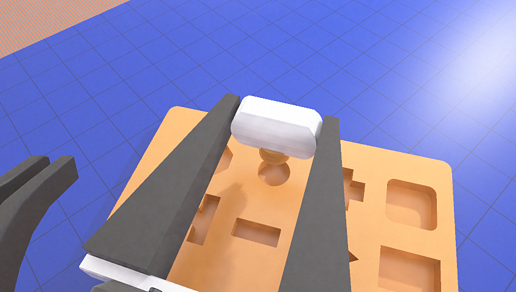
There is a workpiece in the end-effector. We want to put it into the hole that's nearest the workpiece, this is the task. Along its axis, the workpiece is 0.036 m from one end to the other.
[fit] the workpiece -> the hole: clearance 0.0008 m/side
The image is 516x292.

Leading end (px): [275, 152]
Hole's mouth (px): [273, 171]
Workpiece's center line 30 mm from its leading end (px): [277, 118]
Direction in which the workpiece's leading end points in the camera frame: [0.01, 0.60, 0.80]
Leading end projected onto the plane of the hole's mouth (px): [274, 167]

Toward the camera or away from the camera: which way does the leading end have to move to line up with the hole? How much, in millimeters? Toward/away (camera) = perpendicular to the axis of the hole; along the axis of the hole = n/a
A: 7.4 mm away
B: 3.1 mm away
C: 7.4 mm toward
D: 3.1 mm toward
D

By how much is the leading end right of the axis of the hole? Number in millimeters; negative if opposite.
0.4

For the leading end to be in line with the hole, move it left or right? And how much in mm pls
Left, 0.4 mm

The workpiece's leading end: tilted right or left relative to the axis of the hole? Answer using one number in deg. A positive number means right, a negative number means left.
-1

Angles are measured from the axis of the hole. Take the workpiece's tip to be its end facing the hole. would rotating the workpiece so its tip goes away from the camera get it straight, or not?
yes

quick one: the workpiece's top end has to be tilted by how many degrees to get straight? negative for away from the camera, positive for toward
+3°
